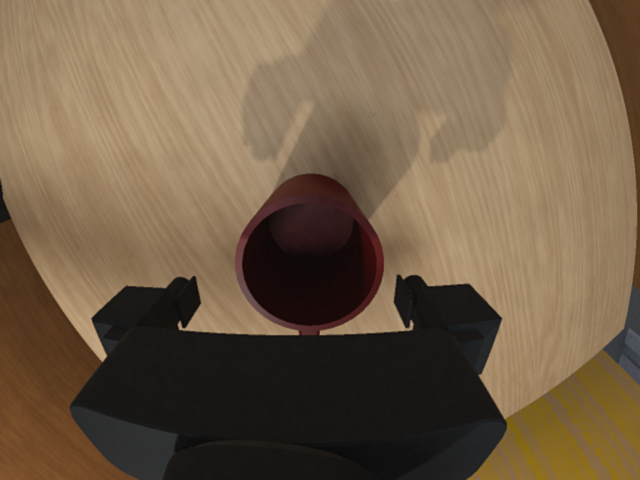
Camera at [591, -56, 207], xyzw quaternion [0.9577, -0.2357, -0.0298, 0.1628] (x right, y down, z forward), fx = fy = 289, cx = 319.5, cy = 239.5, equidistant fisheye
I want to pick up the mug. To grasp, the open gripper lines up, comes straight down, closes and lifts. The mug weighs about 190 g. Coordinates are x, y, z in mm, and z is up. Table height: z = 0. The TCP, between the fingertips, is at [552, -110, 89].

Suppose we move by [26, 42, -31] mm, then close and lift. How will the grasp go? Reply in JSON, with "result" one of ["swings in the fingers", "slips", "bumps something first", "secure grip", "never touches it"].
{"result": "slips"}

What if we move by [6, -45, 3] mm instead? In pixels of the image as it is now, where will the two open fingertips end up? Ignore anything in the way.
[257, 353] and [432, 346]

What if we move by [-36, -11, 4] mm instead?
[161, 332] and [337, 339]

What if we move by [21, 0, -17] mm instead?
[239, 259] and [421, 256]

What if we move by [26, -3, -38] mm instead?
[258, 244] and [418, 242]

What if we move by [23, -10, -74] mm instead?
[269, 237] and [401, 235]

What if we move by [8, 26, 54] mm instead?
[113, 293] and [436, 295]

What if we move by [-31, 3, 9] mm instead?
[147, 314] and [334, 320]

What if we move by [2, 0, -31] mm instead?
[220, 262] and [384, 260]
